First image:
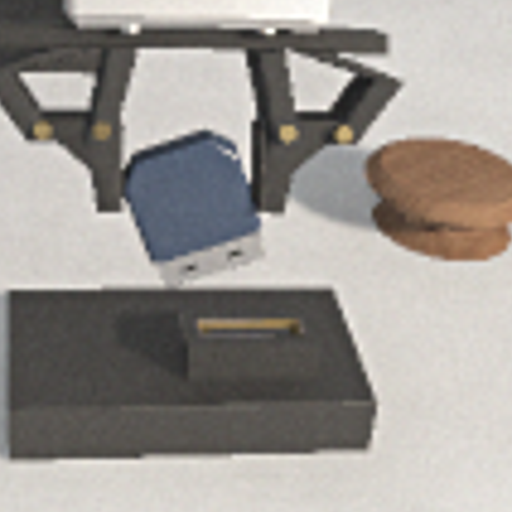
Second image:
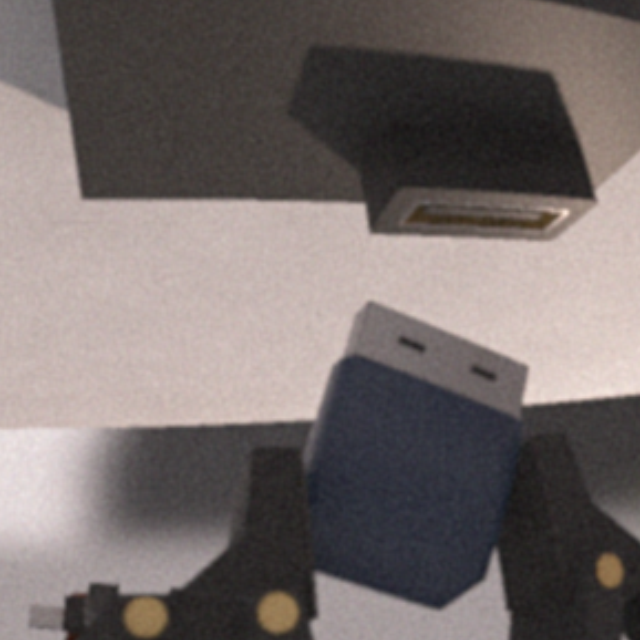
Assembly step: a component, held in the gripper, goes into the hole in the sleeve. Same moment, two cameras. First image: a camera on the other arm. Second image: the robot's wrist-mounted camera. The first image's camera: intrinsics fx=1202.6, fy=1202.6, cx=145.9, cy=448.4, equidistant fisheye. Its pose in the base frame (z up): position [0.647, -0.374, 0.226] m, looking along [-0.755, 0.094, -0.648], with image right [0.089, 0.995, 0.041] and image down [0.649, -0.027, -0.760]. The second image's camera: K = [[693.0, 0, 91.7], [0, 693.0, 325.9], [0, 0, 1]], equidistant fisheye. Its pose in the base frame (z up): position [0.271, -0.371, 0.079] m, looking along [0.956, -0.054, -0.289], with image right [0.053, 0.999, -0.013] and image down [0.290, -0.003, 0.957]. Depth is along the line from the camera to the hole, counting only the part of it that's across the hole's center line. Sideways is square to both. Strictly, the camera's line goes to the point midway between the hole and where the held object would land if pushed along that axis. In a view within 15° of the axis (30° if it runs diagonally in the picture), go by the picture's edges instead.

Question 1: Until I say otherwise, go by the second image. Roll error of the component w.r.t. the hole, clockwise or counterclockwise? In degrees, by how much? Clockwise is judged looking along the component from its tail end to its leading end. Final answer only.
Clockwise, 1 degree
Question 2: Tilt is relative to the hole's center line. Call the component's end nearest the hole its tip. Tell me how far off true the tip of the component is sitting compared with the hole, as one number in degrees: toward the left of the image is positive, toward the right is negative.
-18°
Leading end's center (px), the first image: (215, 266)
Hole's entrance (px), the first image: (250, 328)
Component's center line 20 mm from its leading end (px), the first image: (193, 207)
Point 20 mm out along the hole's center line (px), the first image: (256, 269)
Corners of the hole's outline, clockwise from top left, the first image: (197, 320), (298, 319), (303, 335), (200, 336)
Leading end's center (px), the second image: (443, 339)
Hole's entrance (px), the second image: (486, 217)
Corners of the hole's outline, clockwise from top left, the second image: (418, 202), (566, 211), (544, 230), (400, 224)
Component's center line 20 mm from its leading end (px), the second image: (413, 462)
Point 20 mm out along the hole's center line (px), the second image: (506, 330)
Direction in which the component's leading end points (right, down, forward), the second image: [0.37, -0.89, 0.25]
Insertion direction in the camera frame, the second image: [0.01, -0.96, 0.29]
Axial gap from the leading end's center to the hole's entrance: 21.3 mm
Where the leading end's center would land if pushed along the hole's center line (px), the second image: (425, 215)
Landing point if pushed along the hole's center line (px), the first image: (209, 329)
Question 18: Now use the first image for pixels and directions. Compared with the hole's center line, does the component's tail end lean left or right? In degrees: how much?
Left, 21 degrees
